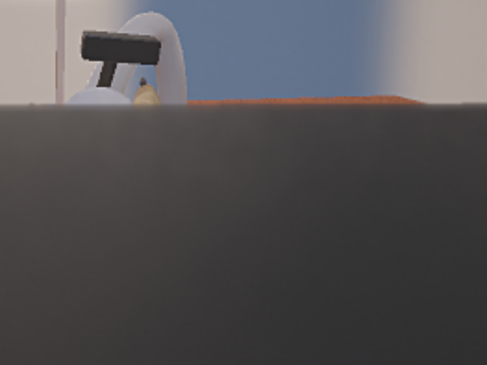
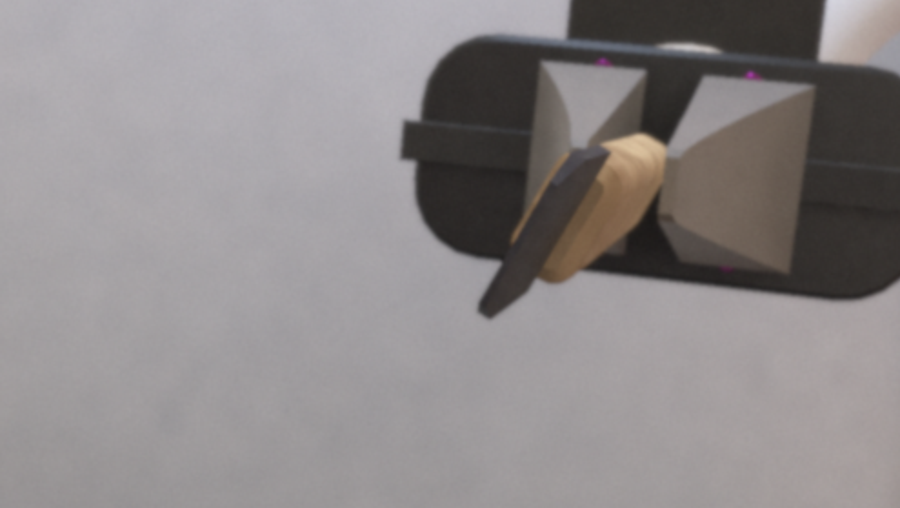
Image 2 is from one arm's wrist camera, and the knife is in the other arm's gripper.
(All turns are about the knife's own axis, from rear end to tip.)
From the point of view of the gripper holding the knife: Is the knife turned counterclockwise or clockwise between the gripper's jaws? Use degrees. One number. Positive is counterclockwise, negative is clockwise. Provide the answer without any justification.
24.6
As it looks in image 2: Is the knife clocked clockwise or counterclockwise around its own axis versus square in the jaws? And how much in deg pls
clockwise, 24.6°
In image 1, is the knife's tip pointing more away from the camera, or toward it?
away
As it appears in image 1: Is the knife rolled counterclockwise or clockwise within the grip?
counterclockwise
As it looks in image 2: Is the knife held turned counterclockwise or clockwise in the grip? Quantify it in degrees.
clockwise, 24.6°
